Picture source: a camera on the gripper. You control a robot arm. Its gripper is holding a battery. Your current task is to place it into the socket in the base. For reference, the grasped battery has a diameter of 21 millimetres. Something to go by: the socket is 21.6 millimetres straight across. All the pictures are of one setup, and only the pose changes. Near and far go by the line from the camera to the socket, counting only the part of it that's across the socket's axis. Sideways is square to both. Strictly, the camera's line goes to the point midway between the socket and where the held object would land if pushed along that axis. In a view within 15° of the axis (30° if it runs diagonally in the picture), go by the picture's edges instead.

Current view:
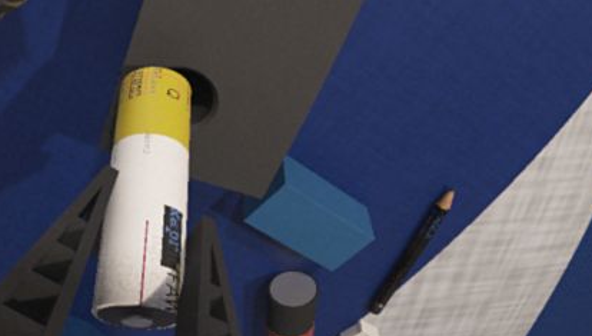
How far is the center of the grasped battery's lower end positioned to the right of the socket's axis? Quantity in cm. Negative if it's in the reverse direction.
-0.79
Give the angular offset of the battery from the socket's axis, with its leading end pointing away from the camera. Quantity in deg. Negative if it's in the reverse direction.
-18.8
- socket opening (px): (179, 100)

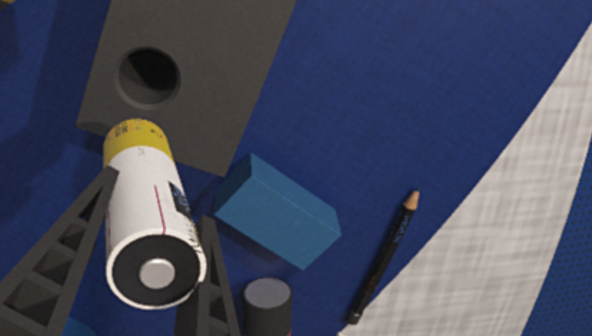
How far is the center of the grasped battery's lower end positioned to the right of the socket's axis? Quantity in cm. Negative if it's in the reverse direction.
0.52
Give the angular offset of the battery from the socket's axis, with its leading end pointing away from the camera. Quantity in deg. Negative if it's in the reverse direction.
10.6
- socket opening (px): (146, 78)

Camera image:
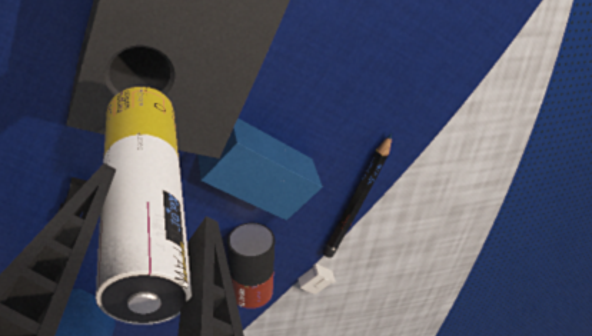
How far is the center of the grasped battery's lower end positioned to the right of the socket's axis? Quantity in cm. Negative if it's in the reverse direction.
0.01
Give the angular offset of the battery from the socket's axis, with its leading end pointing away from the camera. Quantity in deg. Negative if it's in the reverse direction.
0.0
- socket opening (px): (139, 76)

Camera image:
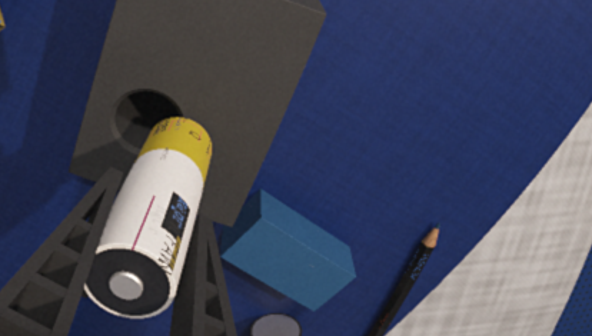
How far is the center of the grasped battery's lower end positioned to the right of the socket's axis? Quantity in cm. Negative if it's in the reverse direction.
1.22
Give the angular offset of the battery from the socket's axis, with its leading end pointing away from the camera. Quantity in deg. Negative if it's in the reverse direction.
2.7
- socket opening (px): (146, 123)

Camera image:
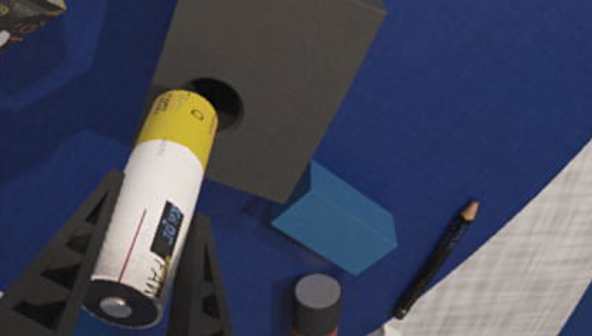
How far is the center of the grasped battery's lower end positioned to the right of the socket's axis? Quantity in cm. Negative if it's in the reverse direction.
-0.64
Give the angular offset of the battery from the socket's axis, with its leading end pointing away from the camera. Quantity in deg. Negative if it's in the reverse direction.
-4.9
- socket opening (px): (207, 109)

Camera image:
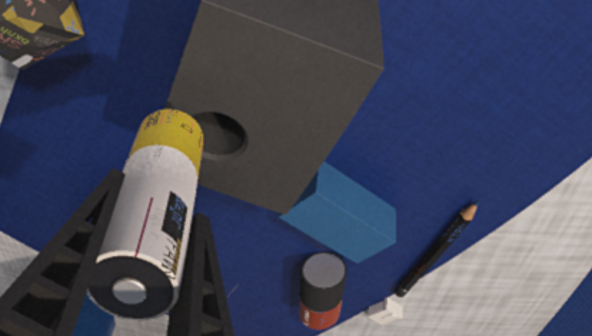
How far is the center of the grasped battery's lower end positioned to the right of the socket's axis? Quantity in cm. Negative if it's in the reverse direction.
-1.40
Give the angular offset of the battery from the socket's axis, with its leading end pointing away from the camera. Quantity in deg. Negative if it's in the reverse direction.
18.3
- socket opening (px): (214, 137)

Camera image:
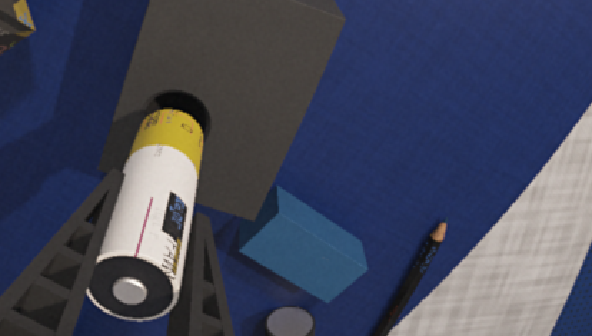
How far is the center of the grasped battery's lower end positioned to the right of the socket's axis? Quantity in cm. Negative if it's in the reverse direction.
0.00
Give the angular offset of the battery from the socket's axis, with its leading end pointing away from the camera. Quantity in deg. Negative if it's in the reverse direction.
0.0
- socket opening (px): (174, 122)
